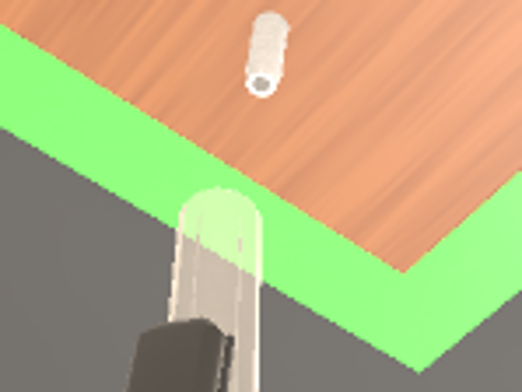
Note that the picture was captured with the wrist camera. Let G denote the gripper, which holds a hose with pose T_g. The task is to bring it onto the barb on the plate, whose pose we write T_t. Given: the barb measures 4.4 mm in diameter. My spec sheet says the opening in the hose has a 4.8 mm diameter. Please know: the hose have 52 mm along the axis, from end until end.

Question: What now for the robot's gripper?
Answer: Tilt the hose's back end 4 deg left and 8 deg away from the camera, pivoting on its leading end. Shift the hose 1.9 mm right and 4.2 mm toward the camera. Then guide it straight on.
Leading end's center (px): (220, 221)
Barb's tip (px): (261, 84)
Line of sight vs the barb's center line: 36 deg
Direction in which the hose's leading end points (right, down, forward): [-0.10, -0.58, 0.81]
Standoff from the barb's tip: 21.1 mm
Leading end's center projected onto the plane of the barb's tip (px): (240, 109)
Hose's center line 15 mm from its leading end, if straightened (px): (202, 315)
